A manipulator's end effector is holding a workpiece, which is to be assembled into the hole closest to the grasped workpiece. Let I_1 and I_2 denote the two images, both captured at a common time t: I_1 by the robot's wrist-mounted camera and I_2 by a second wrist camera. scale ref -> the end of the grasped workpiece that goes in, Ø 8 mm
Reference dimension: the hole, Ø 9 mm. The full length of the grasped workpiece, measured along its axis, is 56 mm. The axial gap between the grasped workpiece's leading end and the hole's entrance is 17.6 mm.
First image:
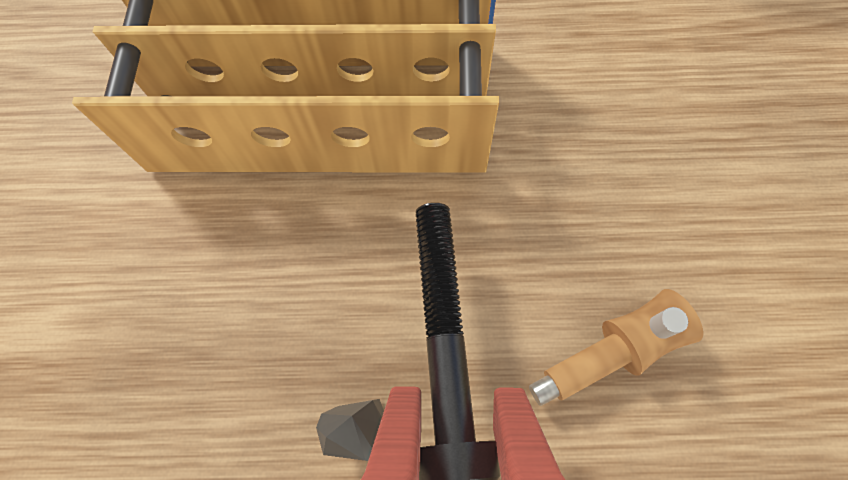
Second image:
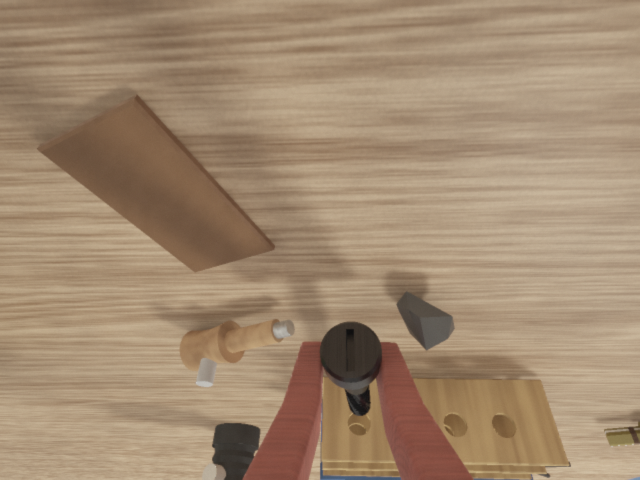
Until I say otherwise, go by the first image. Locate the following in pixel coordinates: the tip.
(432, 209)
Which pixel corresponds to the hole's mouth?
(430, 137)
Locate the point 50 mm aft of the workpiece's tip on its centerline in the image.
(456, 447)
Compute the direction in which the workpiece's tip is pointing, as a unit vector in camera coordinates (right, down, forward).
[-0.08, -0.91, 0.40]
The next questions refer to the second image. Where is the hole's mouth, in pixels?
(359, 422)
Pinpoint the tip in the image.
(359, 404)
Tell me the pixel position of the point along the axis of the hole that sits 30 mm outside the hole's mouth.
(363, 399)
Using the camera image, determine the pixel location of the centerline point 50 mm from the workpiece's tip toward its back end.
(351, 358)
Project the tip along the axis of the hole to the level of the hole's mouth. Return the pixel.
(357, 417)
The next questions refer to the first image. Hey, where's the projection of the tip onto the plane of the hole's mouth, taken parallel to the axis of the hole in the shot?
(433, 141)
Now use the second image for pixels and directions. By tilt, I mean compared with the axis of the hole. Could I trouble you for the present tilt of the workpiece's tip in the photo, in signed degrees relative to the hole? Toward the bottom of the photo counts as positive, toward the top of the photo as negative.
-3°
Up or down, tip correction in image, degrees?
Down 3°
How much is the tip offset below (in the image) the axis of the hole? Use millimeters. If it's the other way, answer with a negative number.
-2
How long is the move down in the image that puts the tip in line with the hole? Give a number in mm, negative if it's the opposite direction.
2
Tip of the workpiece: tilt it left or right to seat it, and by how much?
Left by 6°
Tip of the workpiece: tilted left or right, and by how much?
Right by 6°
